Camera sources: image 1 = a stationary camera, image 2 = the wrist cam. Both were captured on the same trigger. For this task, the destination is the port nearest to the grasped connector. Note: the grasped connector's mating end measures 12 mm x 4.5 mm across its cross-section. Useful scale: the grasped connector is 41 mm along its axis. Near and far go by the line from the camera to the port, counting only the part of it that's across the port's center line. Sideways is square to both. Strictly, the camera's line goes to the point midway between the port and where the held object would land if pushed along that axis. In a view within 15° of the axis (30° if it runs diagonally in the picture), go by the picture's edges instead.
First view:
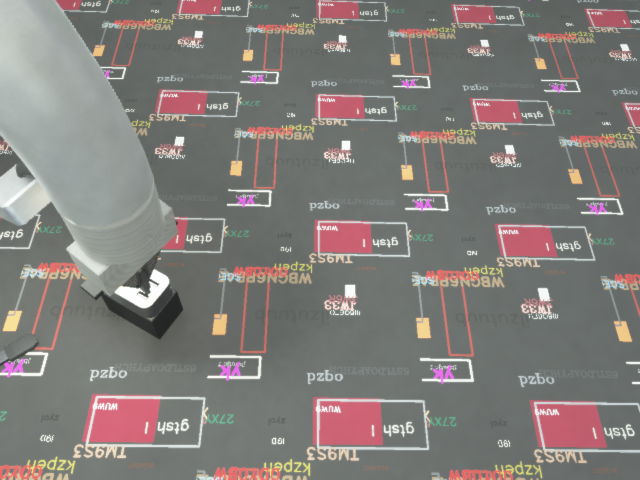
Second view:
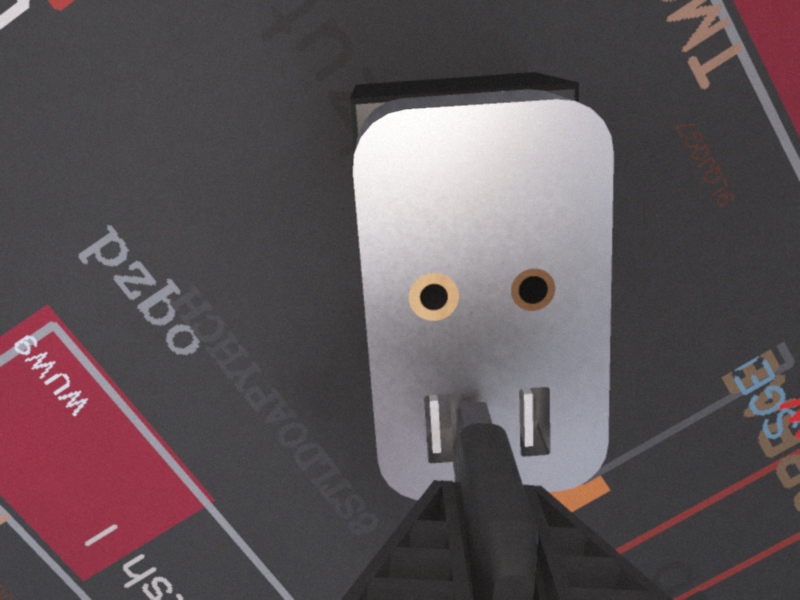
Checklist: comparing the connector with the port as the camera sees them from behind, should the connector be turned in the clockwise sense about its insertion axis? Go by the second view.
No

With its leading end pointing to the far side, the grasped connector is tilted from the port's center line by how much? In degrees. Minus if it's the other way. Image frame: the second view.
-1
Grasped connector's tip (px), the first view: (145, 290)
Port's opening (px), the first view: (142, 295)
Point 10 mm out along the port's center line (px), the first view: (140, 290)
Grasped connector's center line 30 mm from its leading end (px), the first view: (138, 274)
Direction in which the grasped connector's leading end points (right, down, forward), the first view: [-0.06, 0.55, 0.84]
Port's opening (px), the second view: (441, 429)
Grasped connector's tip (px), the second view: (469, 434)
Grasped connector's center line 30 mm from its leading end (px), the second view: (495, 551)
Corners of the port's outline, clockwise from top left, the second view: (423, 395), (454, 393), (458, 461), (428, 463)
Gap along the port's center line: 0.25 cm
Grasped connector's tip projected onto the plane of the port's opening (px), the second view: (467, 427)
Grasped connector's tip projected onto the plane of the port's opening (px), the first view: (145, 291)
